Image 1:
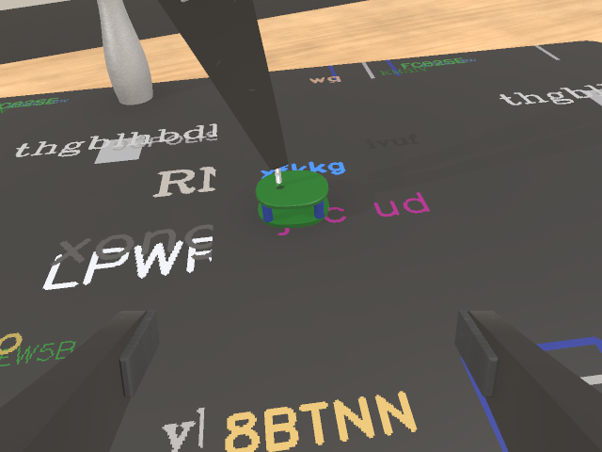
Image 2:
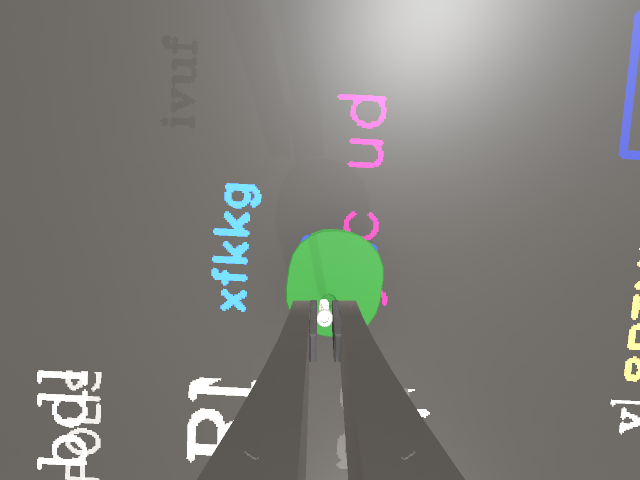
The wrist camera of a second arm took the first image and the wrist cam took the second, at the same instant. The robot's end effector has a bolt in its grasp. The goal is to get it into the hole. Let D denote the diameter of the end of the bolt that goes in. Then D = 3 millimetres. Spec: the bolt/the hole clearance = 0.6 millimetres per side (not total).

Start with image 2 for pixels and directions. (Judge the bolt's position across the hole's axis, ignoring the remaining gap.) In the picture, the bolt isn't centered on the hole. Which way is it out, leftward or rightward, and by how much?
Leftward, 1.6 mm

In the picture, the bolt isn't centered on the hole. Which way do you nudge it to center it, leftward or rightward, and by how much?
Rightward, 1.6 mm
